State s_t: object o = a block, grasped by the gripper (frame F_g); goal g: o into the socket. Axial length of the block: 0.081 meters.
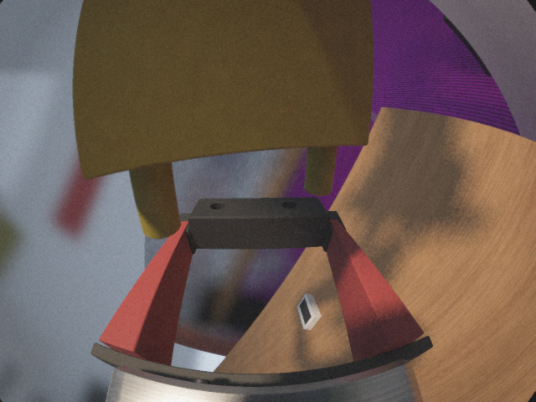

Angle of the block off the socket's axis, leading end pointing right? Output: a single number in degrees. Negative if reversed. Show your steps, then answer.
Leading end at (253, 207)
30 mm back along its center line: (255, 69)
If it were straight, that would be at (251, 69)
The difference has a component of 3.3 px right
At about 5.08 px/mm, that's 3.3 / 5.08 = 0.6 mm
Its rear end leans asin(0.6 / 30) = 1° that way, so its leading end points left
So: -1

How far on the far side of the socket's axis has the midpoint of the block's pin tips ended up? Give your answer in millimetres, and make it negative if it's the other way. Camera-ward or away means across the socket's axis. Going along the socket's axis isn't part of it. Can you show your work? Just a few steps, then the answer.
Leading end at (253, 207), socket at (253, 205)
Gap along the axis ≈ 30.4 mm
Pushed straight in, it lands at (256, 293)
Its miss has a component of 82.6 px toward the camera
Scale that way ≈ 1.3 px/mm
Offset = 82.6 / 1.3 = 63.5 mm
So: -63.5

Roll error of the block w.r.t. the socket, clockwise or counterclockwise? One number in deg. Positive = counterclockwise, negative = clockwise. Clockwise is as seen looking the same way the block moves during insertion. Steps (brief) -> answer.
Across its leading end, its midline runs from (144, 233) to (326, 189)
Matched to the socket, that would run from (155, 206) to (353, 207)
So it's rolled about 30° counterclockwise
So: +30

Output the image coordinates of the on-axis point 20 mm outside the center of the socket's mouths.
(252, 171)

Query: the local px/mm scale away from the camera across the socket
0.8

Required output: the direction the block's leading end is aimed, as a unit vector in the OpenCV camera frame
[-0.02, 0.91, 0.42]

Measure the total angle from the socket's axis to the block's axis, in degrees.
1°

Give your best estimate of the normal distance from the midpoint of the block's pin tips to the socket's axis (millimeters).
63.7 mm
